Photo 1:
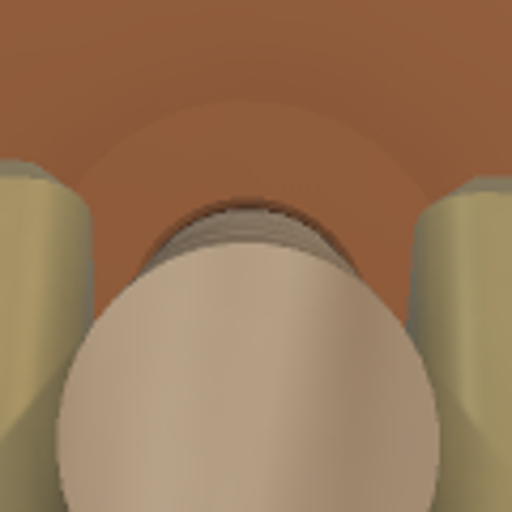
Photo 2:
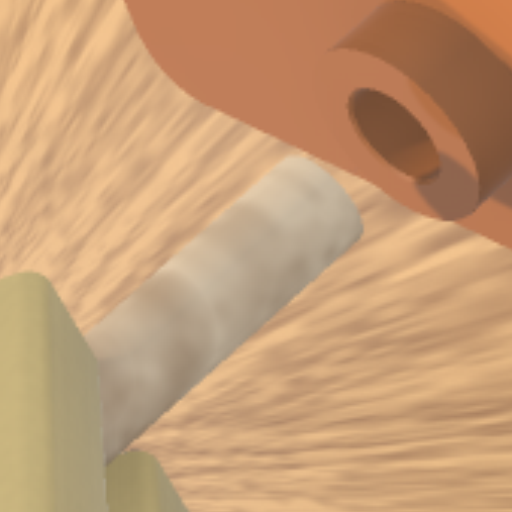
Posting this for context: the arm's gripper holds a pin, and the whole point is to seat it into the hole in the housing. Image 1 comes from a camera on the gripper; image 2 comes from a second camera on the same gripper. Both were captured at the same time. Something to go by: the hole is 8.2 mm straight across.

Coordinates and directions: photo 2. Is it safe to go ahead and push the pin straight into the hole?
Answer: Yes. It's lined up and straight, so slide it straight in.
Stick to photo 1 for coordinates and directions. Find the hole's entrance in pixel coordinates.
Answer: [247, 325]
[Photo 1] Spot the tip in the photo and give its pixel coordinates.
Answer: [248, 331]
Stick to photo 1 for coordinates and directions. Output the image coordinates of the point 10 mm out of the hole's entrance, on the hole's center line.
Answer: [247, 340]
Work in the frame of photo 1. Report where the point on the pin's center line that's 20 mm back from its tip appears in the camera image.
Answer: [248, 370]
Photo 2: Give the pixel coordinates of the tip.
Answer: [321, 198]
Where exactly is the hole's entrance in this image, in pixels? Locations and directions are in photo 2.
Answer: [393, 137]
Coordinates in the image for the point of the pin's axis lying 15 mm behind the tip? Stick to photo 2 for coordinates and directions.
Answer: [167, 335]
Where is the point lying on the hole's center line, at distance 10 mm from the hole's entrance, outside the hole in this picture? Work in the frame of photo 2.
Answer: [291, 227]
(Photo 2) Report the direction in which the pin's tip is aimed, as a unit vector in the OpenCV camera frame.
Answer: [0.75, -0.66, 0.08]
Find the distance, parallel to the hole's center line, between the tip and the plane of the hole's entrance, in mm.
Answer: 6.9 mm
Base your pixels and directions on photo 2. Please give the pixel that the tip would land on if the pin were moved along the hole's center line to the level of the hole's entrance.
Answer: [391, 136]
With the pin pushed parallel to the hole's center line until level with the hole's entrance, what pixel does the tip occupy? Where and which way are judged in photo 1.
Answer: [248, 321]
